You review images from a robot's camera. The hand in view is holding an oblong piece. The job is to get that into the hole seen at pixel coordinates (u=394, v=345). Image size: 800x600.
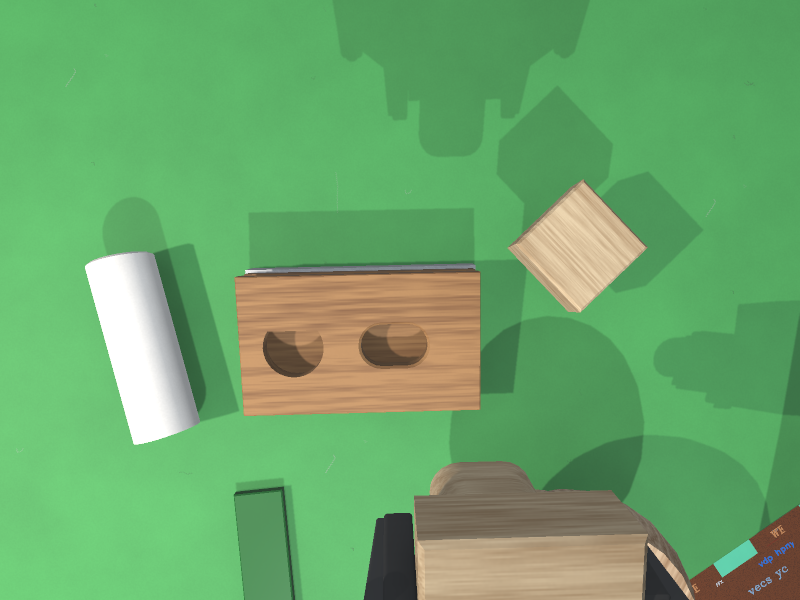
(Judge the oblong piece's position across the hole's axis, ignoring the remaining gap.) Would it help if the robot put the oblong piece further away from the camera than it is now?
No

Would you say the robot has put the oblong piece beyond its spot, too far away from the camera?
Yes

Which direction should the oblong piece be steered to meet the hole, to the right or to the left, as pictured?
It should be steered to the left.

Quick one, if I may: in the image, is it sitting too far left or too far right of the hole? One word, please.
right

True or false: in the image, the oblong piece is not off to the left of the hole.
True
